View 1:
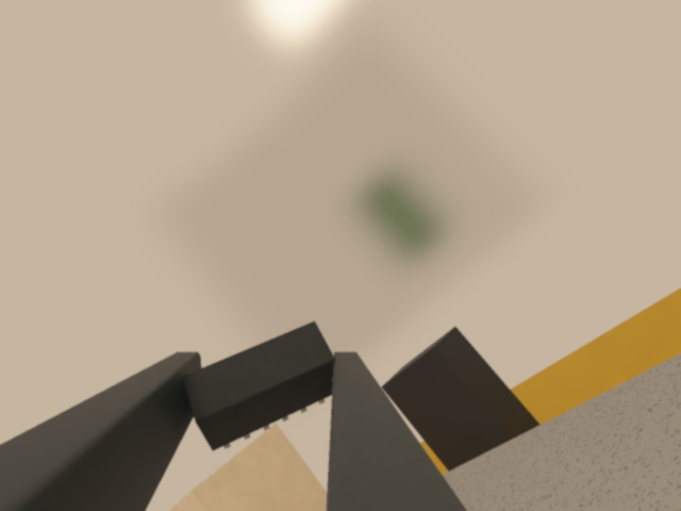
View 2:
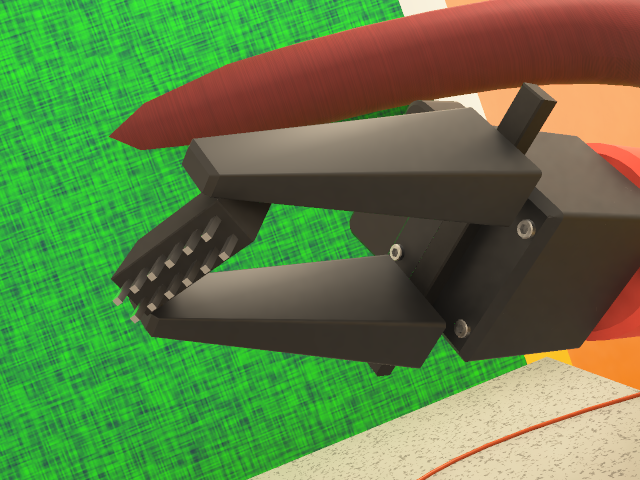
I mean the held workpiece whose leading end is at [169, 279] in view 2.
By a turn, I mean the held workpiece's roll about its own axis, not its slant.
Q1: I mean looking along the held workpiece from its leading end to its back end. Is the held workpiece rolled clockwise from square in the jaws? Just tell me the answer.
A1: Yes
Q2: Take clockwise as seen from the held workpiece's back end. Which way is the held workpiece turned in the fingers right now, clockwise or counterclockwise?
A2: Counterclockwise
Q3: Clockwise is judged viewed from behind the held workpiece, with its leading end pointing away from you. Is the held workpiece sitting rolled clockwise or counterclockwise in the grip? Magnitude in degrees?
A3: Counterclockwise, 26 deg
